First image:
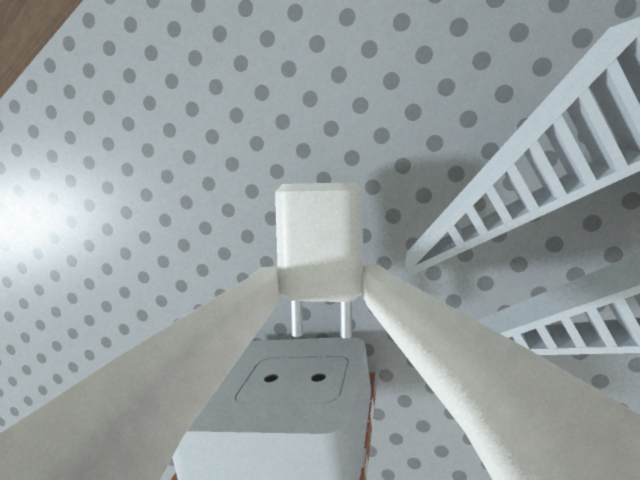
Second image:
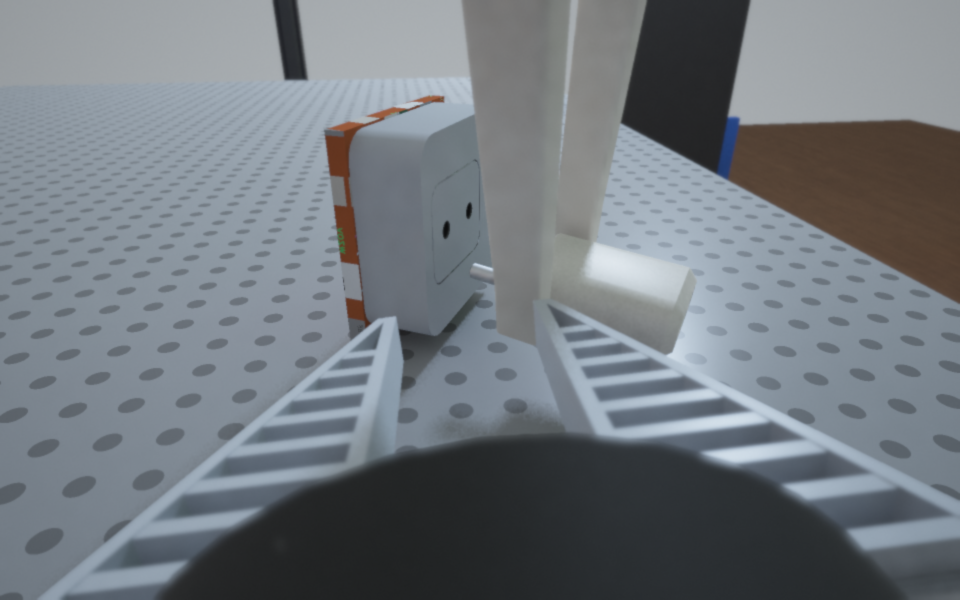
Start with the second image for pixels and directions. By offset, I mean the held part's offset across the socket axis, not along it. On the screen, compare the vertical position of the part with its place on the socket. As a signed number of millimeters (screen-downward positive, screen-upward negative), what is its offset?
+9.9 mm

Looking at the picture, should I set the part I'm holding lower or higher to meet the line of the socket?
higher

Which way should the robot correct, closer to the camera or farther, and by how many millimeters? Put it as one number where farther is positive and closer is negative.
+8.5 mm

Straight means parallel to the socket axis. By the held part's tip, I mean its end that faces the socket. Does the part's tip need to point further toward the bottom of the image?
Yes

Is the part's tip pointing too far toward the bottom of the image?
No

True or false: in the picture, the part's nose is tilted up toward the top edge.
True

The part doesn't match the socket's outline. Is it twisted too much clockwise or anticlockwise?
anticlockwise

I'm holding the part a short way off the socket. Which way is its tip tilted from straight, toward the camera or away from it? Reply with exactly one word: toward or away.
away

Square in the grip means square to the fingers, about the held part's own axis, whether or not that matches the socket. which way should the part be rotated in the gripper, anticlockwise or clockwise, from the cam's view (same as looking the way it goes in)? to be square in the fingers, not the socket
anticlockwise

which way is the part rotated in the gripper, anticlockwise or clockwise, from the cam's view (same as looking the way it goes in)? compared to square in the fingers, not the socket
clockwise
